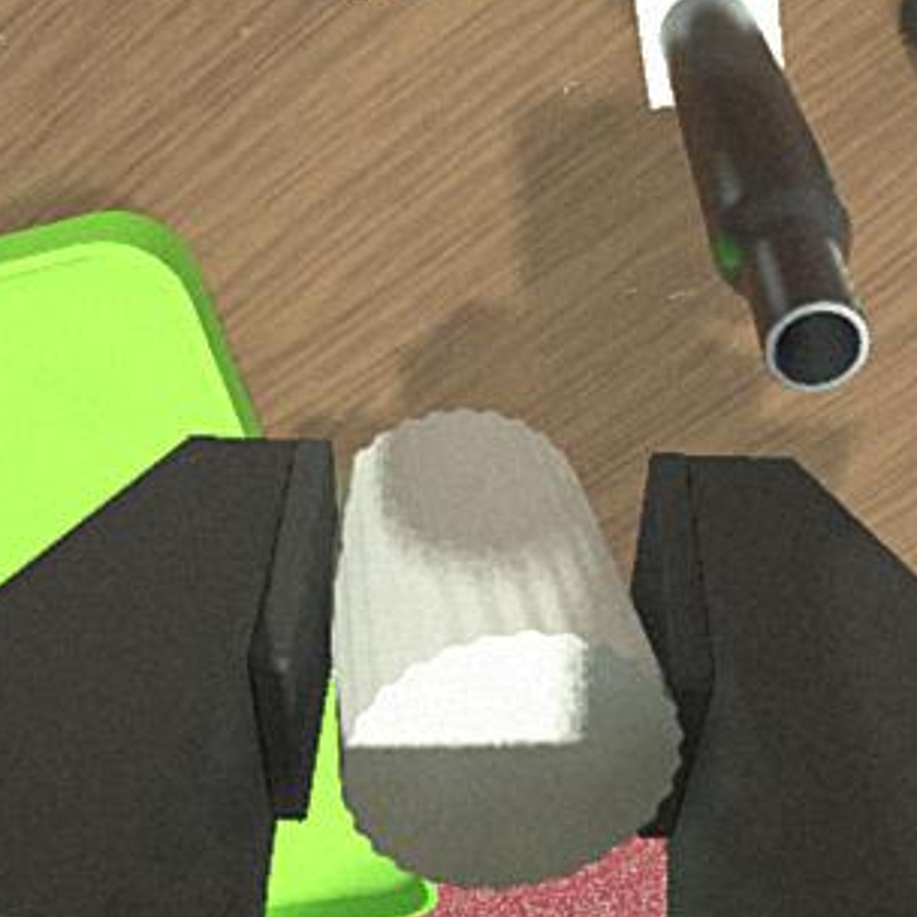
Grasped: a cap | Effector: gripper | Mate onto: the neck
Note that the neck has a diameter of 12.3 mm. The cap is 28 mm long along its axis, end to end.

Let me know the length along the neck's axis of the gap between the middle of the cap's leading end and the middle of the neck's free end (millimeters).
42.8
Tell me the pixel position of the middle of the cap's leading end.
(456, 526)
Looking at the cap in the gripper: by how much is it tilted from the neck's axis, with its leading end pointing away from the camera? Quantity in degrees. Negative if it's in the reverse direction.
11
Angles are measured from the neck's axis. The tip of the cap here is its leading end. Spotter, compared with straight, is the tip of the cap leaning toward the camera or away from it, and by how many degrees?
Away from the camera, 11°
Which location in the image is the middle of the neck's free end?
(817, 348)
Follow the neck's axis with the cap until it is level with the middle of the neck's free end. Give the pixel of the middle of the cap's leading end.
(477, 234)
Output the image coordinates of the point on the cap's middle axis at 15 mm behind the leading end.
(483, 642)
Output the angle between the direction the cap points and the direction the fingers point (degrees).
17
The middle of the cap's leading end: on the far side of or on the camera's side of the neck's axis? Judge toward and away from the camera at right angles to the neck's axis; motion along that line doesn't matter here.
camera's side
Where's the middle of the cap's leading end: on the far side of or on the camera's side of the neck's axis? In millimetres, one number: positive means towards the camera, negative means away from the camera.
20.8
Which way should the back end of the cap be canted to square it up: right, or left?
It should be canted left.
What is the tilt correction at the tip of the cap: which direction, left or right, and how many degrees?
Right, 12°
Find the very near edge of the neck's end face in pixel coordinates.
(814, 302)
